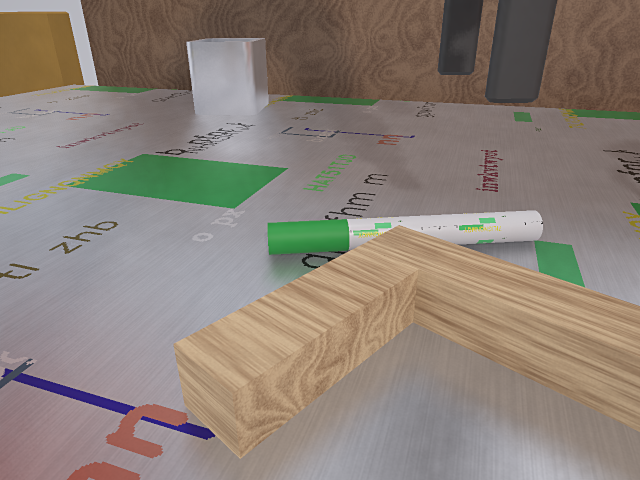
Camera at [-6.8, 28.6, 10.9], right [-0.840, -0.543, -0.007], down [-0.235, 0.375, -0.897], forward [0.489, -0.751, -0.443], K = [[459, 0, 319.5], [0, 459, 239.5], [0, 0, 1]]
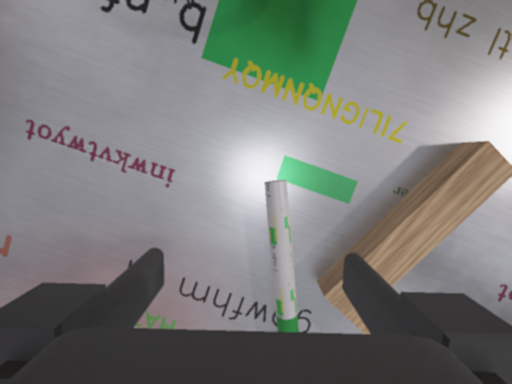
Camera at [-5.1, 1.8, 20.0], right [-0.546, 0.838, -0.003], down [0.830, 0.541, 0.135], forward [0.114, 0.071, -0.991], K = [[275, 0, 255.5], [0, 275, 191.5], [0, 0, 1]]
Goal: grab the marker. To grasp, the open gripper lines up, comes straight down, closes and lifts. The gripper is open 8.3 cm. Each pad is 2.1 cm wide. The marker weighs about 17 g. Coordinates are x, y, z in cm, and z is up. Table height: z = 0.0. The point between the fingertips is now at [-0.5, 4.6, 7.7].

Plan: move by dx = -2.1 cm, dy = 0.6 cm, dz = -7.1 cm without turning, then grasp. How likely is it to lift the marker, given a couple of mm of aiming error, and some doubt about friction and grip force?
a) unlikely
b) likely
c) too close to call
c
